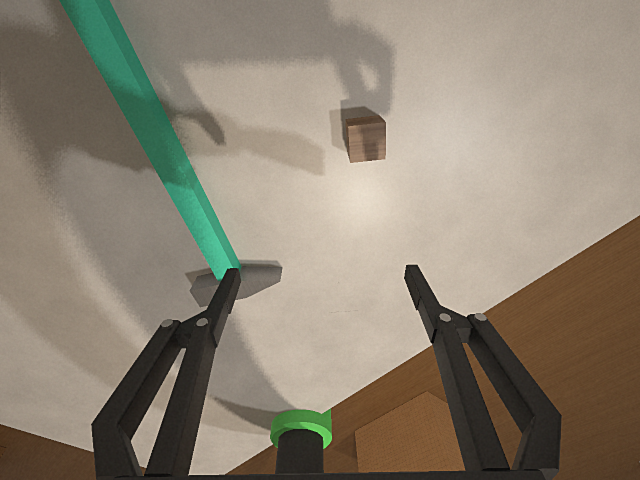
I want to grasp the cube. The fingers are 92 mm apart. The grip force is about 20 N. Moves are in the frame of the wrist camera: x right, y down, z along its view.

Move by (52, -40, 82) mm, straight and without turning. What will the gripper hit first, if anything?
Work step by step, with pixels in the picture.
Path of the gripper's tip: (322, 273) to (384, 213)
Height above the table: 103 mm to 13 mm
Nothing is in the way.
Answer: Nothing

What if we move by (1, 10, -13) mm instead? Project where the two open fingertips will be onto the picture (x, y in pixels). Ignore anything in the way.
(234, 298) and (413, 294)

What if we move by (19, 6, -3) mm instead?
(272, 286) and (440, 283)

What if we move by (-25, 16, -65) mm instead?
(118, 342) and (386, 336)

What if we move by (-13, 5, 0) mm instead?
(216, 283) and (380, 279)
